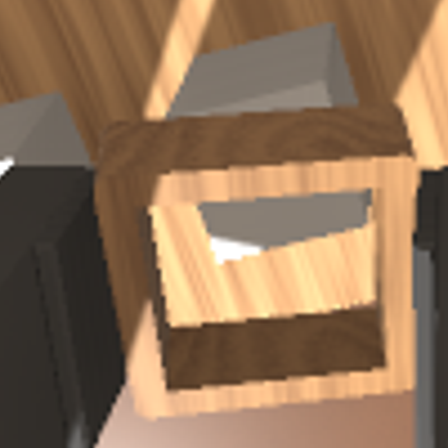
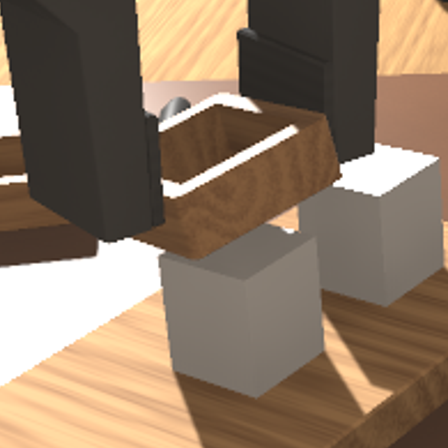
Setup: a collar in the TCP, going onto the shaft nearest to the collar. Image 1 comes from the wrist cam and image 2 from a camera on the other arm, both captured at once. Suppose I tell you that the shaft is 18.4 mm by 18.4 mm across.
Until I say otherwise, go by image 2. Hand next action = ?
Swing the collar's back end 10 degrees to the right, pivoting on its leading end. Twist it 14 degrees anticlockwise, as seen from its back end. Shift the collar 2 mm to the right and 3 mm toward the viewer. Then guide it straight on.
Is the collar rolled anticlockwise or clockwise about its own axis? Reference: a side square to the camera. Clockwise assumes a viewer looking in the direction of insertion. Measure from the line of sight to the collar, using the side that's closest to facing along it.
anticlockwise
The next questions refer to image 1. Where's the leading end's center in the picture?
(265, 233)
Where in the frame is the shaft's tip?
(269, 175)
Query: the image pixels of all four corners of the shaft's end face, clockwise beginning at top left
(162, 121), (323, 81), (369, 225), (218, 262)
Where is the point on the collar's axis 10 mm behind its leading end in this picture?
(269, 288)
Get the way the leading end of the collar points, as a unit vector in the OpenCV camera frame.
[-0.17, -0.56, 0.81]
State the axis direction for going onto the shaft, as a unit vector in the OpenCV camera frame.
[-0.04, -0.46, 0.89]
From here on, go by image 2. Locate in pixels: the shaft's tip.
(236, 245)
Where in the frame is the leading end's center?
(218, 202)
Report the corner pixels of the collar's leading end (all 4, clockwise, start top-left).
(94, 227), (238, 150), (346, 177), (196, 262)
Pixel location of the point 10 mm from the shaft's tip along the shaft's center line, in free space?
(231, 189)
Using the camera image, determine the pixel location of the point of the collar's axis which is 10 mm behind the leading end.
(201, 147)
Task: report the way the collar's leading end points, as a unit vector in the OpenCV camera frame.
[0.26, 0.87, 0.42]
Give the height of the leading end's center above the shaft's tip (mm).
6 mm
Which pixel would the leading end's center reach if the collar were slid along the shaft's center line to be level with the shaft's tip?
(222, 238)
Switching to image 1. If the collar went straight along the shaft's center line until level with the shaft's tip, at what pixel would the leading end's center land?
(271, 206)
